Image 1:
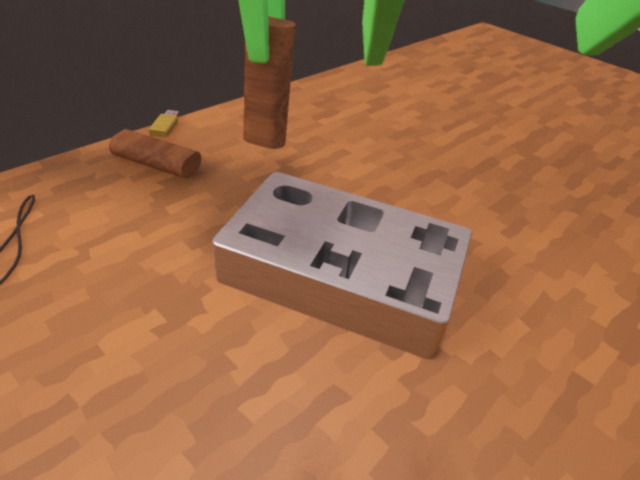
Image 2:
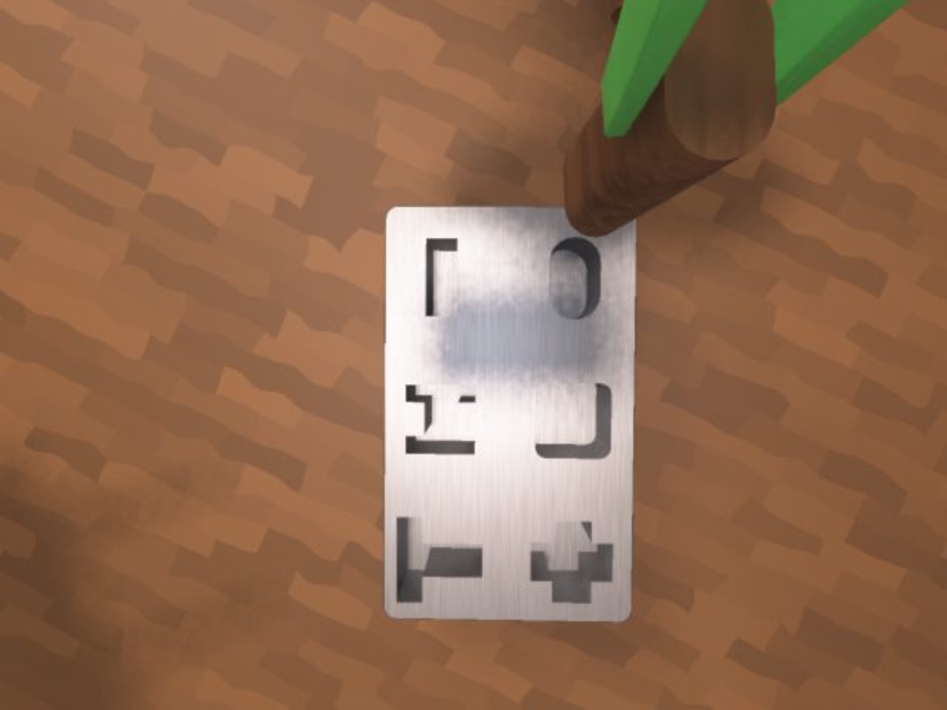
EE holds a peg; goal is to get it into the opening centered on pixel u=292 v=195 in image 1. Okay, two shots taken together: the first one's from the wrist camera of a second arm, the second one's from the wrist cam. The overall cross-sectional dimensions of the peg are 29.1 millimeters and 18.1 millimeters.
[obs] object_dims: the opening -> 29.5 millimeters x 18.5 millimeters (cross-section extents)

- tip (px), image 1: [264, 140]
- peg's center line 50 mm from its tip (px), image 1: [268, 64]
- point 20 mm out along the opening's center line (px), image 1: [293, 171]
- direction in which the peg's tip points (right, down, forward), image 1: [-0.11, 0.78, 0.62]
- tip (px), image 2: [594, 186]
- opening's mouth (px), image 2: [574, 278]
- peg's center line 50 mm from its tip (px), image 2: [660, 123]
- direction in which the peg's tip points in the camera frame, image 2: [-0.06, -0.04, 1.00]
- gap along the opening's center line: 37.7 mm
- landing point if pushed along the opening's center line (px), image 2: [574, 215]
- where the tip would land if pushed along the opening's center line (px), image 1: [264, 186]

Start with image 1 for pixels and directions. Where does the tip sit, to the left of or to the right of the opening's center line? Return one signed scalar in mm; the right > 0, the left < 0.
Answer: -20.2

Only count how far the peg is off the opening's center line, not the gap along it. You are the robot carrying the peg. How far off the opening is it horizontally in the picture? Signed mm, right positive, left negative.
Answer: -20.2 mm

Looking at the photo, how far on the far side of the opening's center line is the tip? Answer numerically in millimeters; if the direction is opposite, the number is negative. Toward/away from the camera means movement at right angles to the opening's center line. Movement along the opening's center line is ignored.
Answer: 9.1

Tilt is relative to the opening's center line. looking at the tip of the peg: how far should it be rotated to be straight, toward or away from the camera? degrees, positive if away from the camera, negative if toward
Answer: +3°

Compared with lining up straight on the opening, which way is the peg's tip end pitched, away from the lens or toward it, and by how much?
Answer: Toward the lens, 3°

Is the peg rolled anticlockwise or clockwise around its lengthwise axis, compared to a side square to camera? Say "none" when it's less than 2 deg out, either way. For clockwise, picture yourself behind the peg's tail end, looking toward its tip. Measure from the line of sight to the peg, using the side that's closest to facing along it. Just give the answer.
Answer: clockwise

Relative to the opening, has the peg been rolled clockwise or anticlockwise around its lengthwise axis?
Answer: anticlockwise

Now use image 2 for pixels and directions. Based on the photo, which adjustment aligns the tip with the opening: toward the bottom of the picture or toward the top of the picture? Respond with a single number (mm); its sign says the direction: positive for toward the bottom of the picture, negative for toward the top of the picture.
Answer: 22.2

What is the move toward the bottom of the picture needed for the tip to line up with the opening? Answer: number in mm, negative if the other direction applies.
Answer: 22.2
